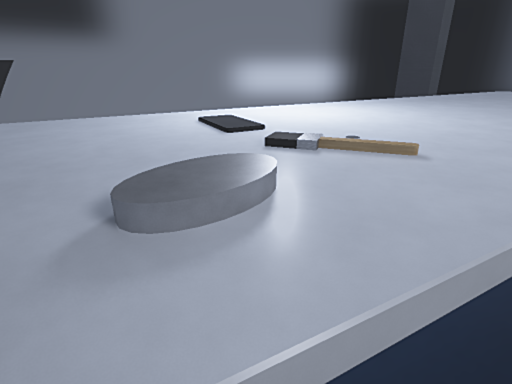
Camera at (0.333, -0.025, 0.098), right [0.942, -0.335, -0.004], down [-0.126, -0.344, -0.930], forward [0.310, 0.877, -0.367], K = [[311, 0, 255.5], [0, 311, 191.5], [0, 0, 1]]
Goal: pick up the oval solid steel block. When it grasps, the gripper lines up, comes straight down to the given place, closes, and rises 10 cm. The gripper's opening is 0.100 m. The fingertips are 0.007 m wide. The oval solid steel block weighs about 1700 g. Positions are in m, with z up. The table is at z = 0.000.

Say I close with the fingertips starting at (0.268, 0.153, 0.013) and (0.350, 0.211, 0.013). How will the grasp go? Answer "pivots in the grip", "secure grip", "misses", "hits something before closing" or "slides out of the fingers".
hits something before closing
